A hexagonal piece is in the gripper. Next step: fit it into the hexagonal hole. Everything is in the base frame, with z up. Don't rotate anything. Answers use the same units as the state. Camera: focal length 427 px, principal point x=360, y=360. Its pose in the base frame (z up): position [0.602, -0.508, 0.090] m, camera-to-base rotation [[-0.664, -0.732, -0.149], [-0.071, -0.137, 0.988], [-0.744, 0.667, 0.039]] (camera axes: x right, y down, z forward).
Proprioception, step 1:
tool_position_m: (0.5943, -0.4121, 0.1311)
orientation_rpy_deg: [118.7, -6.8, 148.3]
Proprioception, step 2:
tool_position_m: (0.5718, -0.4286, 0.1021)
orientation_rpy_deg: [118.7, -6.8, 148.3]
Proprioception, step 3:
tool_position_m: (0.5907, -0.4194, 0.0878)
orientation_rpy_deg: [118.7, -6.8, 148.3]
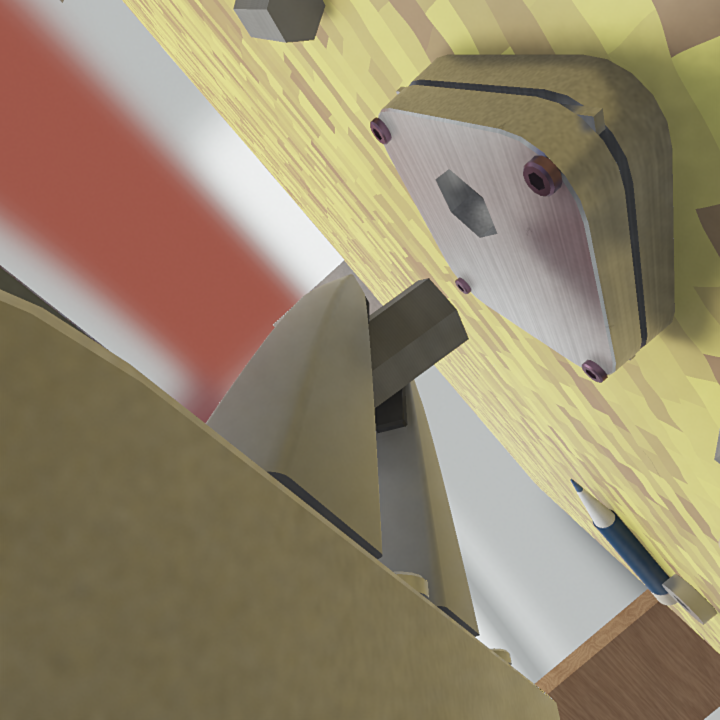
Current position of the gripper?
(0.5907, -0.4194, 0.0878)
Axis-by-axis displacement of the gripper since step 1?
(-0.0036, -0.0073, -0.0433)
